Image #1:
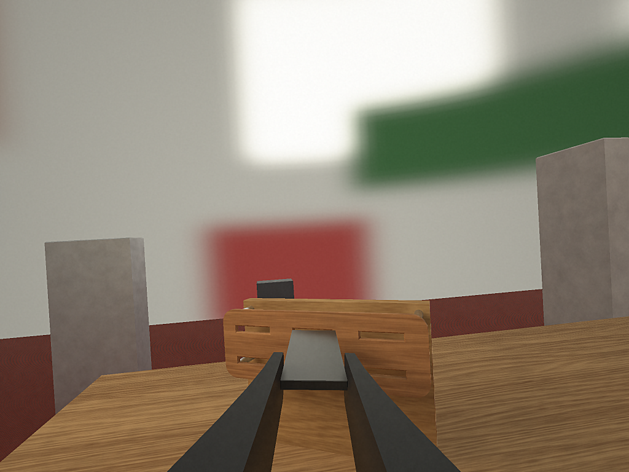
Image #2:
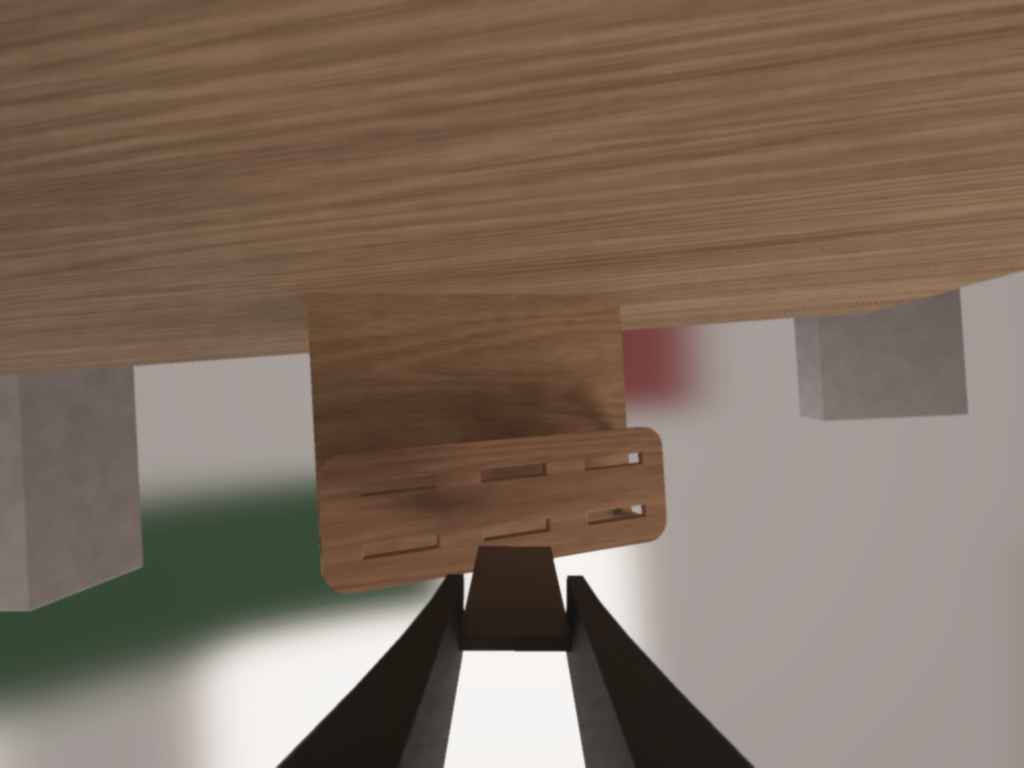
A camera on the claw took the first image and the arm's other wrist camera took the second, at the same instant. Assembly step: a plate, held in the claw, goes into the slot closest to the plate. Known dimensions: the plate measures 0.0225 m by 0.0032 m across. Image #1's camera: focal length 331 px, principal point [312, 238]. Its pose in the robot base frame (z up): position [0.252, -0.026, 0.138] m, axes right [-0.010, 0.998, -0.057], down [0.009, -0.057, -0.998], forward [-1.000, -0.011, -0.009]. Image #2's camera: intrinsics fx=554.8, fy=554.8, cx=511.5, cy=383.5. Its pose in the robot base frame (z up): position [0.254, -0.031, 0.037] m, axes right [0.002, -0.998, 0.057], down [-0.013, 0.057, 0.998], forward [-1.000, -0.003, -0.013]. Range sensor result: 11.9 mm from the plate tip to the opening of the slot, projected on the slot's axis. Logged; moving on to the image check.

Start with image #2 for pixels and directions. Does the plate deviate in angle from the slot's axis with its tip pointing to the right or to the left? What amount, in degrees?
Right, 20°
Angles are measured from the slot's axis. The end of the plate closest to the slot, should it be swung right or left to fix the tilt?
It should be swung left.
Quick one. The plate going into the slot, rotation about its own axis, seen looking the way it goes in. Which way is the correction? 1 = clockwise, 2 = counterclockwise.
2
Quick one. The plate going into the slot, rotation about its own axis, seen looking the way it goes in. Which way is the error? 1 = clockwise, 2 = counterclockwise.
1
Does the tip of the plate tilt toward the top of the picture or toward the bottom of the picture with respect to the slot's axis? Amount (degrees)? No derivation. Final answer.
Up, 2°
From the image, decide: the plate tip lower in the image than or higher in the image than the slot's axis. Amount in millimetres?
Lower, 4 mm
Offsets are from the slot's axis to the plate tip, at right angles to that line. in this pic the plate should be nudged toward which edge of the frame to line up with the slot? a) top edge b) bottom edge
a
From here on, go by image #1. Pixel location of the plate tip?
[313, 333]
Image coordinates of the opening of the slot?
[312, 332]
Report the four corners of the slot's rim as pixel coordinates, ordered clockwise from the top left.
[293, 328], [331, 330], [331, 337], [293, 335]
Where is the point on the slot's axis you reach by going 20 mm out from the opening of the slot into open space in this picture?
[298, 344]
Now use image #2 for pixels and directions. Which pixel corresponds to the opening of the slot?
[517, 529]
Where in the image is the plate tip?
[514, 551]
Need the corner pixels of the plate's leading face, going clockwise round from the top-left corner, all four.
[478, 545], [550, 546], [550, 556], [478, 556]
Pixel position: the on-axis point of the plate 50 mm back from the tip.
[514, 619]
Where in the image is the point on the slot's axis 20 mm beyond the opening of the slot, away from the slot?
[540, 543]
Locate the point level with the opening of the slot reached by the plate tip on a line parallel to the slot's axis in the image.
[502, 542]
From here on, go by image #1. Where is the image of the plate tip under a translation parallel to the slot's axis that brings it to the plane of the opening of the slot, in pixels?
[321, 326]
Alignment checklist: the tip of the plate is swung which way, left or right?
left
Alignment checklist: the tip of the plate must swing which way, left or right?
right
